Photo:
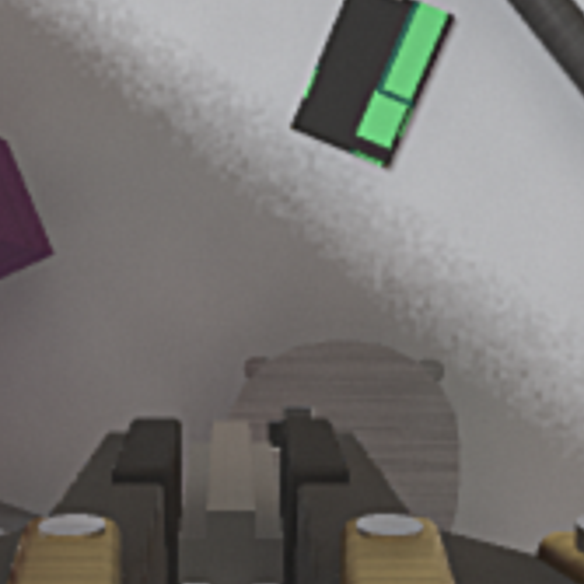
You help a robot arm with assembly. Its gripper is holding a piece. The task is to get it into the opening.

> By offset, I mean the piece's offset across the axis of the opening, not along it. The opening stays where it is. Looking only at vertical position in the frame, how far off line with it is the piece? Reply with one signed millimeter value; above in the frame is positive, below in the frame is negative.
+2.3 mm

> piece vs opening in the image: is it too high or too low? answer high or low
high

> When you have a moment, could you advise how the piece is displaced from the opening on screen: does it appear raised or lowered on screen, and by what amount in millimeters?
Raised, 2.3 mm

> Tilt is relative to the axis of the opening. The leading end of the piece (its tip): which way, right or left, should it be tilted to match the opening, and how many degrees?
Right, 7°

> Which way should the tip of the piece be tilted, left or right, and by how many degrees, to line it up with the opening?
Right, 7 degrees

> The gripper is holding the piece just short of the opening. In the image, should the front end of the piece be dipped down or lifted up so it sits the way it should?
down

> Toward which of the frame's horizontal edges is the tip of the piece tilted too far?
Toward the top edge

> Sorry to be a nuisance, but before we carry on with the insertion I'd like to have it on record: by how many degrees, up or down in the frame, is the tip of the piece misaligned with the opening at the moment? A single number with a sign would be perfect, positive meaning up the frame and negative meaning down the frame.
+9°

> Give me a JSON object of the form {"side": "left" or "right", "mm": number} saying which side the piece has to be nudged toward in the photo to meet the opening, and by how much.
{"side": "right", "mm": 3.7}

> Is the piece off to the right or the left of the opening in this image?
The left
